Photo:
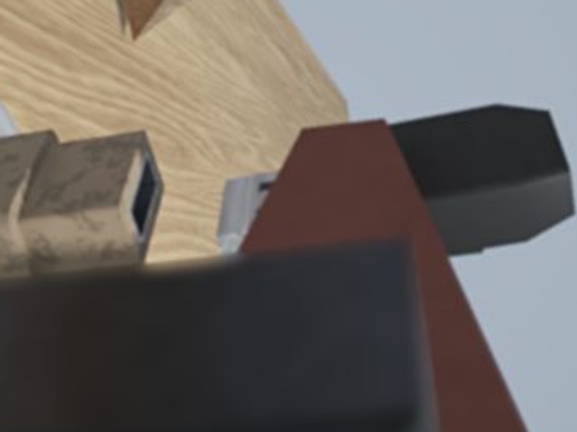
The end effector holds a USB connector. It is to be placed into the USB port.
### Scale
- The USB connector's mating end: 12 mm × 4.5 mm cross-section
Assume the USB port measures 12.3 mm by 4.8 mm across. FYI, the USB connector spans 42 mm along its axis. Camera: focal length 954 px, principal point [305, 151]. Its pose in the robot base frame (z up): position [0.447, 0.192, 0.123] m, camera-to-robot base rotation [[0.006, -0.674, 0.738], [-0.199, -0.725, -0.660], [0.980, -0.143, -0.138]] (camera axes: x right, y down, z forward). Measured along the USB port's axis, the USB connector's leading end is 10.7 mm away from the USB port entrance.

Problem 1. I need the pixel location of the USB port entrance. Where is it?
[143, 196]
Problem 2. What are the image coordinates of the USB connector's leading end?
[224, 221]
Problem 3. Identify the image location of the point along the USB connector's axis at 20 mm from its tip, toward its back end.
[382, 192]
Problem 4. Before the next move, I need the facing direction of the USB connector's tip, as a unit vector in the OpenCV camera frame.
[-0.97, 0.18, 0.15]
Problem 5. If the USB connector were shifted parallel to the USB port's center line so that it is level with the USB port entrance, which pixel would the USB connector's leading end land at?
[143, 232]
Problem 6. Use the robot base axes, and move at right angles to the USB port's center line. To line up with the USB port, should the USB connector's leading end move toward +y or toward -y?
+y
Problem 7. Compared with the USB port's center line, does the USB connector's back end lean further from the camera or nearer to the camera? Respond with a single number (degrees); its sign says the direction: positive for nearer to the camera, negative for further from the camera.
0.9
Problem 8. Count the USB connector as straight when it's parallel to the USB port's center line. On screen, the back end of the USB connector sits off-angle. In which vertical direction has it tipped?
Up
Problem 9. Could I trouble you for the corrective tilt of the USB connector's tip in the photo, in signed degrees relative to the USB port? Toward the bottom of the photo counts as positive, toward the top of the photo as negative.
-2.3°
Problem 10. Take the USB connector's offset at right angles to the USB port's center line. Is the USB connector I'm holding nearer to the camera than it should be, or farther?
It's nearer than it should be.
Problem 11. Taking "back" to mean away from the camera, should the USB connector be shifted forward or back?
back
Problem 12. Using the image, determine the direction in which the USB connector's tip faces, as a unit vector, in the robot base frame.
[-0.02, -0.04, -1.00]
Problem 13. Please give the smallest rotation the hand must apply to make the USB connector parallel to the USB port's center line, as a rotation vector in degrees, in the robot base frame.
[2, -1, 0]
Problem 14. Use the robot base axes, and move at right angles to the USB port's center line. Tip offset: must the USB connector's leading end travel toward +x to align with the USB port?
Yes
